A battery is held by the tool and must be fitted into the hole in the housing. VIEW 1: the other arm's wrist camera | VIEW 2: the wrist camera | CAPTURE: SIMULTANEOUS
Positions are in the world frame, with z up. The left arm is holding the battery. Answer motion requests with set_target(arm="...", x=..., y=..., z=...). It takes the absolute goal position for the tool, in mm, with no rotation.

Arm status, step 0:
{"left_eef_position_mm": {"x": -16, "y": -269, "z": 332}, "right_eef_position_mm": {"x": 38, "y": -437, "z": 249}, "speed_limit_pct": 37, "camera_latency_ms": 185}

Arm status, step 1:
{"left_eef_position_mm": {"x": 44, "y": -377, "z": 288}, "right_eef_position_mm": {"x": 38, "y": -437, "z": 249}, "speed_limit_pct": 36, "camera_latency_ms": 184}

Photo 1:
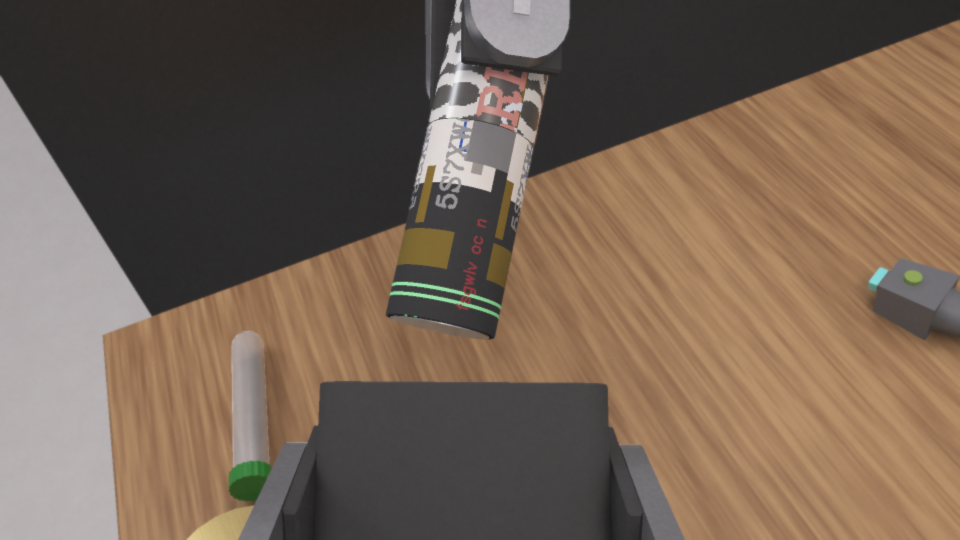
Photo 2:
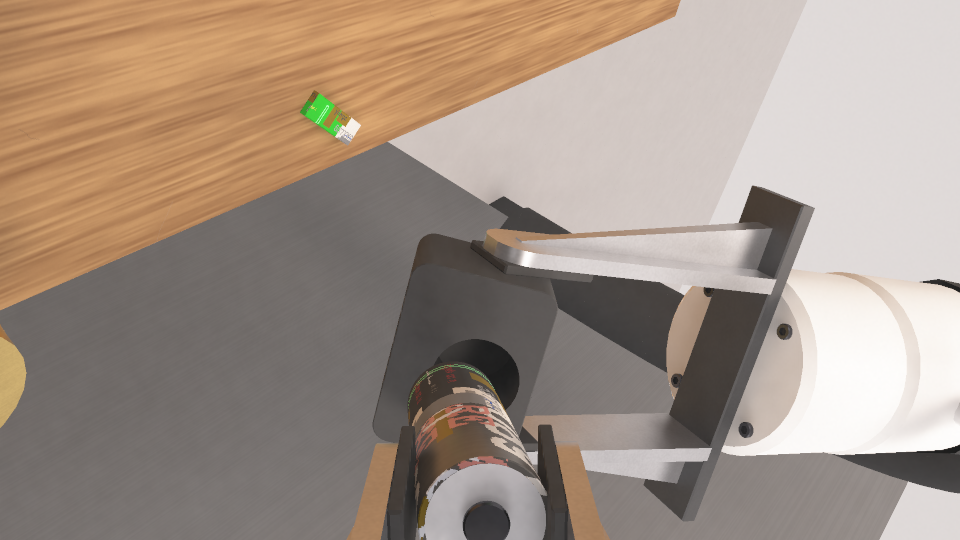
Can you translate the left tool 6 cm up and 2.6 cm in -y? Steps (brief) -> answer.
Now at {"x": 44, "y": -377, "z": 288}
Move by {"x": 0, "y": -26, "z": 60}
x: 44 + 0 = 44
y: -377 - 26 = -403
z: 288 + 60 = 348
So: set_target(arm="left", x=44, y=-403, z=348)
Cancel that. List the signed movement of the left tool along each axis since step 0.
{"x": 60, "y": -108, "z": -44}
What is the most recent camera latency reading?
184 ms
